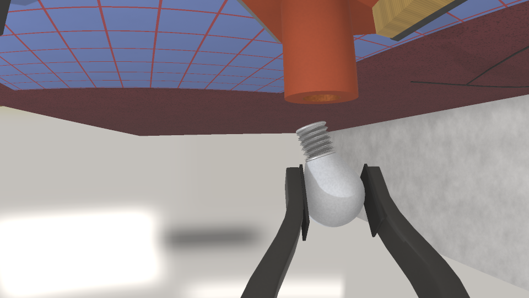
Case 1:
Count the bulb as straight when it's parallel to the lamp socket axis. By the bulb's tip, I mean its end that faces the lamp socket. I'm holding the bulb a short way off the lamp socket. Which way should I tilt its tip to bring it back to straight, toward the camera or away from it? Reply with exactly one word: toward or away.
toward

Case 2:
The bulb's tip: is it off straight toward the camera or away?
Away, by 3.1°.

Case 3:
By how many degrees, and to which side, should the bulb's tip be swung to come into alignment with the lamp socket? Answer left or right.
17.0 degrees, right

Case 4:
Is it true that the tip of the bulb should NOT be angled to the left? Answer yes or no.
yes

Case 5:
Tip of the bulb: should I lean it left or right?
Right.

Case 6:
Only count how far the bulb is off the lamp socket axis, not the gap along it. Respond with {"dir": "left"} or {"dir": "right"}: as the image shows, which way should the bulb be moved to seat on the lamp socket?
{"dir": "right"}

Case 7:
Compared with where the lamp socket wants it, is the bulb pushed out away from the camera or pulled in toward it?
Pushed out

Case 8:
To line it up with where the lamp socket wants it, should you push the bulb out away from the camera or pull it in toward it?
Pull in

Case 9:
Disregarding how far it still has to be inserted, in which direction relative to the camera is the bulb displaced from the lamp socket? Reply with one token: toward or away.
away
